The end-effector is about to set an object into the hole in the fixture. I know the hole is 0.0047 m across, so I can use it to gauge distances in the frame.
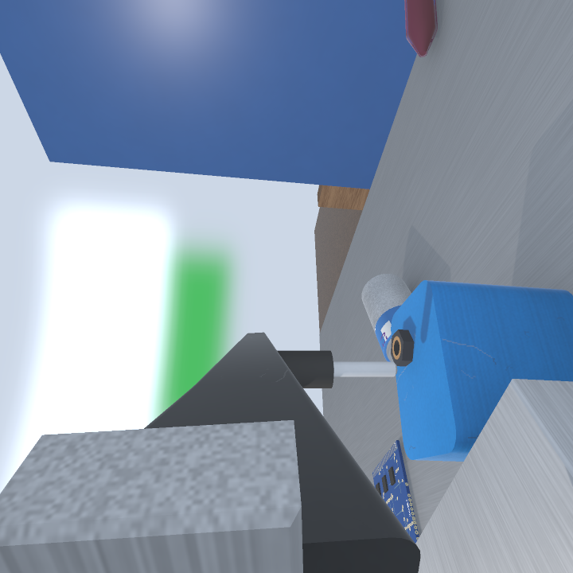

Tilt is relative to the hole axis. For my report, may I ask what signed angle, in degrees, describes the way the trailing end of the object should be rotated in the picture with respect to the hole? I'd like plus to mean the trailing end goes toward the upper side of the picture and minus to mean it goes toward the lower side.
+3°
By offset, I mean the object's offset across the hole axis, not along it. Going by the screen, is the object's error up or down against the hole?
The error is down on the screen.
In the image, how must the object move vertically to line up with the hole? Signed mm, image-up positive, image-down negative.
+6 mm
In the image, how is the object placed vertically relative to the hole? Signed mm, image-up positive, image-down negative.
-6 mm
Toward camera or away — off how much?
8 mm toward the camera.
